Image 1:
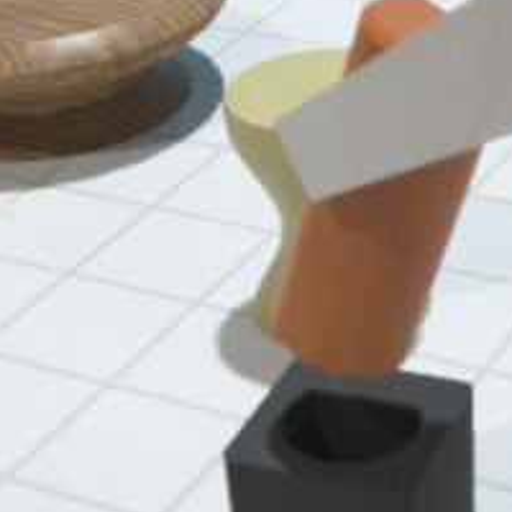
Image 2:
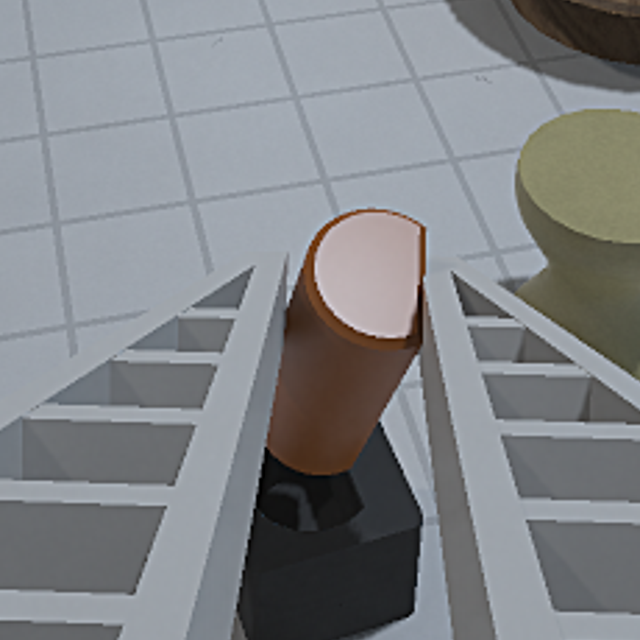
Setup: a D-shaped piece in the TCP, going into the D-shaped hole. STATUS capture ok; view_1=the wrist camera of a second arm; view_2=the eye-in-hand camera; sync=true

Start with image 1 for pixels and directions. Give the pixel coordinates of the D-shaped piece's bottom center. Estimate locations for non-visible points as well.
(338, 338)
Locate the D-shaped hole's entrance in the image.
(350, 419)
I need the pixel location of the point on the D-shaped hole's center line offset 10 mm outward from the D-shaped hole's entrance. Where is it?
(345, 349)
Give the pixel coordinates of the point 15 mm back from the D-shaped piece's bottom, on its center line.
(373, 232)
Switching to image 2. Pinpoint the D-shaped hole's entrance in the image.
(310, 474)
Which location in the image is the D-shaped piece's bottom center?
(316, 414)
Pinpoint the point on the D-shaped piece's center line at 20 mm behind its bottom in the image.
(346, 352)
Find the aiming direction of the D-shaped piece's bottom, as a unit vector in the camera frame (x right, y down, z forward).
[-0.17, 0.53, 0.83]
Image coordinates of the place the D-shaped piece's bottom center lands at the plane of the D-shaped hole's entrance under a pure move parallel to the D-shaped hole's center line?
(316, 463)
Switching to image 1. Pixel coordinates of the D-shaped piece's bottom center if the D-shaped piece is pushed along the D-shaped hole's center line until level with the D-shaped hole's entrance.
(343, 411)
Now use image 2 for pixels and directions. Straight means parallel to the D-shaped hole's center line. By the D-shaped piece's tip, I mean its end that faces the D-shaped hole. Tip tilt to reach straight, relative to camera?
16° toward the camera.
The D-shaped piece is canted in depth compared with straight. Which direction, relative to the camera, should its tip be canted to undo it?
Toward the camera
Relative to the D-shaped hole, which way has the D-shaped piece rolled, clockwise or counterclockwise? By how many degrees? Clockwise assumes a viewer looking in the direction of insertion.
21° clockwise
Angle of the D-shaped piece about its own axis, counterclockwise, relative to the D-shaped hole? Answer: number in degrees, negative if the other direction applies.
-21
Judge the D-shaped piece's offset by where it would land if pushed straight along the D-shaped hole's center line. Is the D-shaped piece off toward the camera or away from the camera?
away from the camera
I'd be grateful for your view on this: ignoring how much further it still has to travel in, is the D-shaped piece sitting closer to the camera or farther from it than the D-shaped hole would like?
farther
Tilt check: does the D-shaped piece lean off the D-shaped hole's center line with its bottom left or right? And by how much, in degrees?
10° left
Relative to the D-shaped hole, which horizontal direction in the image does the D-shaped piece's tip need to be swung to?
Right
